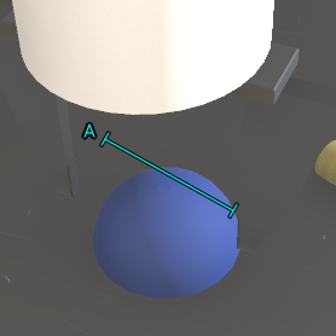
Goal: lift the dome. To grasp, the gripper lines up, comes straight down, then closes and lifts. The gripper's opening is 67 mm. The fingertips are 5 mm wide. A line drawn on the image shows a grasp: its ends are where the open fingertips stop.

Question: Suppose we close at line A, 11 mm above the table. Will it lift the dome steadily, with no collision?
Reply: No
